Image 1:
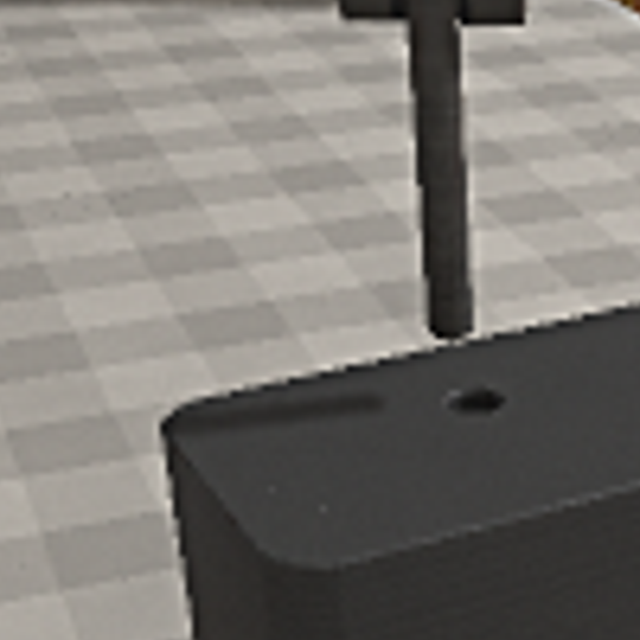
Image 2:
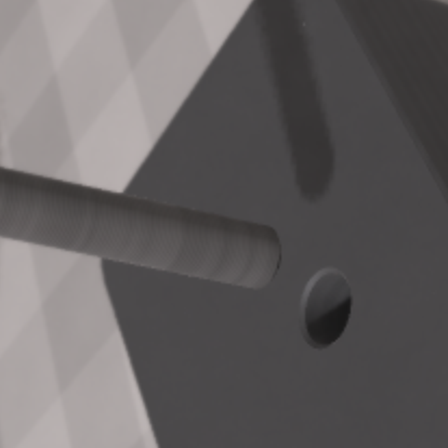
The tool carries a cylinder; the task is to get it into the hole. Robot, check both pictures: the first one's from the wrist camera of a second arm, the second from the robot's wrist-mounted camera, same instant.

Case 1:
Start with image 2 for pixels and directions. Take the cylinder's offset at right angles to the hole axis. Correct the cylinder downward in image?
Yes
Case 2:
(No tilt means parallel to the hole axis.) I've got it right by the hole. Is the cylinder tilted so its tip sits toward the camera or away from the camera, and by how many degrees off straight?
Tip toward the camera, 3°
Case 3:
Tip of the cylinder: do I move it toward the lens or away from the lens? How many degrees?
Away from the lens, 3°
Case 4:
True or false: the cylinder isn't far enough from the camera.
True
